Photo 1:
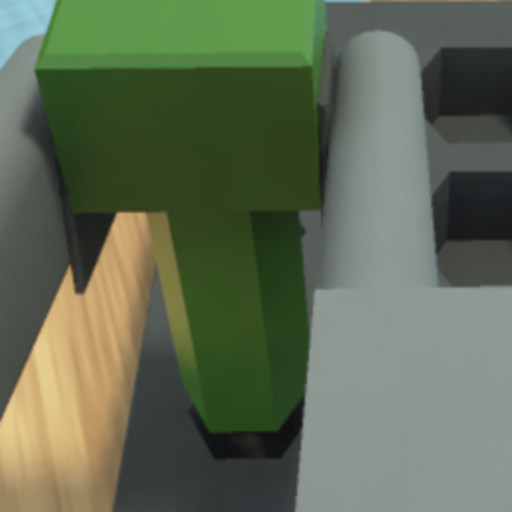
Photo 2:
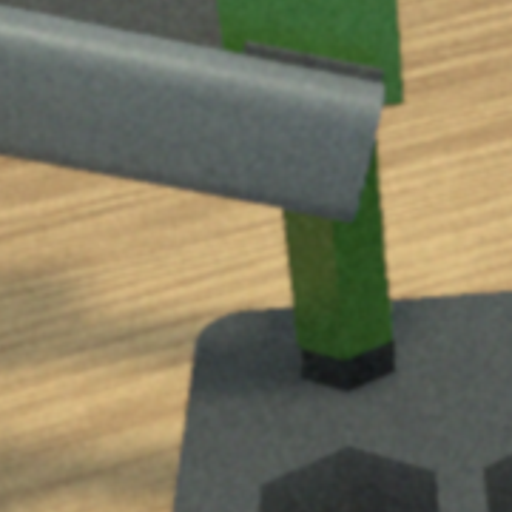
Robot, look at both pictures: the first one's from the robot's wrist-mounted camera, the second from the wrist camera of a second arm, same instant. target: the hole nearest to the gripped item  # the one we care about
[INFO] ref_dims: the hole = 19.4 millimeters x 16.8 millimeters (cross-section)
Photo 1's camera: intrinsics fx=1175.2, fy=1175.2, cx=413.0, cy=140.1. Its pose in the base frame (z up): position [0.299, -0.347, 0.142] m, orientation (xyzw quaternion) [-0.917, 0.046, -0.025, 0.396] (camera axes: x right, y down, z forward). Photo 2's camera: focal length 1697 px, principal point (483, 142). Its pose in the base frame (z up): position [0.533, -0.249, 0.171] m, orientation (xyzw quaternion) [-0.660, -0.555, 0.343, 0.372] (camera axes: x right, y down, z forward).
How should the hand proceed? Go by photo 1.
It's lined up and straight, so slide it straight in.
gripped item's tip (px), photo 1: (248, 382)
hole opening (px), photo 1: (251, 409)
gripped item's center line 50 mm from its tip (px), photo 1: (210, 132)
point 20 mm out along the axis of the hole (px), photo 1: (239, 327)
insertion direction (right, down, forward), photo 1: [-0.01, 0.73, 0.69]
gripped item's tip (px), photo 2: (345, 327)
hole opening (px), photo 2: (348, 359)
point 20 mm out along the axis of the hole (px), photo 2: (339, 265)
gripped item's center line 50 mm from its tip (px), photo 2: (319, 73)
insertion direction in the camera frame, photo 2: [0.04, 0.87, 0.49]
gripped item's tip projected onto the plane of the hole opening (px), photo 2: (348, 359)
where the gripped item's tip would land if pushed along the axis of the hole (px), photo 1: (252, 409)
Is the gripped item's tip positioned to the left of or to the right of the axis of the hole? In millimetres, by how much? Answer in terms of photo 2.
0.0 mm
